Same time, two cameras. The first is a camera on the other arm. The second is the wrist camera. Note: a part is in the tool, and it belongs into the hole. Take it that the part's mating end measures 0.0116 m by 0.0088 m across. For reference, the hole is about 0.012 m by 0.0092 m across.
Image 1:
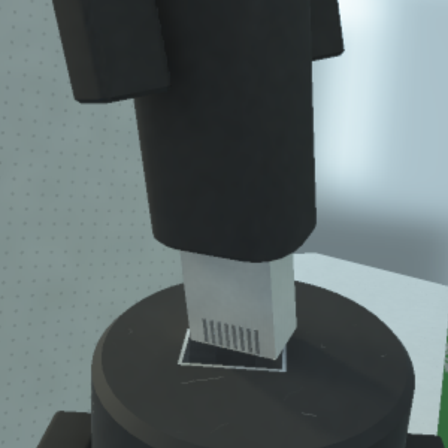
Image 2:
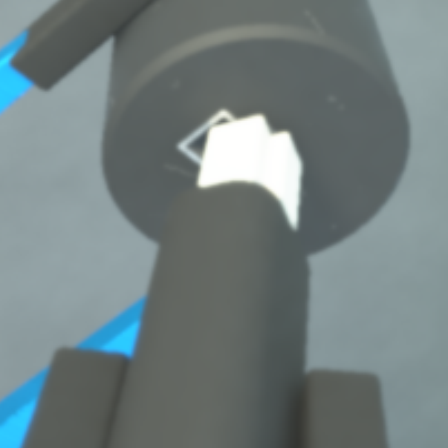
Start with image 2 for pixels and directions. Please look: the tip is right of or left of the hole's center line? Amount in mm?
right, 2.1 mm
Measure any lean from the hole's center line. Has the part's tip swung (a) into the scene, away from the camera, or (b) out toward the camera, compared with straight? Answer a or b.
a
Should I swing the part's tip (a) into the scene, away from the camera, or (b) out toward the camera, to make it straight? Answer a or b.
b
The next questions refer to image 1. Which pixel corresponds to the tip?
(244, 335)
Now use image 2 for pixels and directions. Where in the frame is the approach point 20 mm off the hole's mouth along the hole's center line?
(245, 275)
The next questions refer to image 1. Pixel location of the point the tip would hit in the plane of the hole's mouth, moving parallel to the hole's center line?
(243, 341)
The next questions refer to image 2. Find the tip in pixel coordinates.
(252, 157)
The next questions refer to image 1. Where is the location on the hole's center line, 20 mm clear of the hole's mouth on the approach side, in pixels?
(245, 198)
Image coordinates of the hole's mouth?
(234, 349)
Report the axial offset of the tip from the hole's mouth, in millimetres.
1.0 mm
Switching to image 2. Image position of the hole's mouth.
(235, 156)
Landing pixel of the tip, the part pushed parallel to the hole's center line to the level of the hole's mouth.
(252, 152)
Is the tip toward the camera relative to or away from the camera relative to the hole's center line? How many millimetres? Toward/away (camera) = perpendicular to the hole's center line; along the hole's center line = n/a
toward, 0.4 mm
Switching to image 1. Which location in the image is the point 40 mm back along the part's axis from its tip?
(216, 13)
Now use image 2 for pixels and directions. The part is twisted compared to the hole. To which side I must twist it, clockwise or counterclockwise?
Counterclockwise
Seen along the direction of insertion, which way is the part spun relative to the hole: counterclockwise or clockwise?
It's spun clockwise.
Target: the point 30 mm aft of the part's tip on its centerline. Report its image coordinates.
(224, 349)
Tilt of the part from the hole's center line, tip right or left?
right
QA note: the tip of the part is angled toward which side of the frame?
Right
